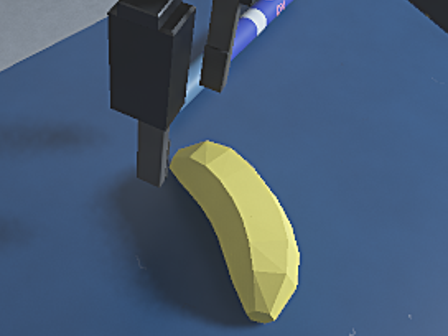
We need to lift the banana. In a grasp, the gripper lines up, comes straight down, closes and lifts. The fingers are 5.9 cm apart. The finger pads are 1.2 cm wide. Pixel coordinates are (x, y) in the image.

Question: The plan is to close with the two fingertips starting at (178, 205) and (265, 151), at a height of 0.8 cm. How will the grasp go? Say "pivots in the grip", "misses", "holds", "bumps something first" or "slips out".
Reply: holds
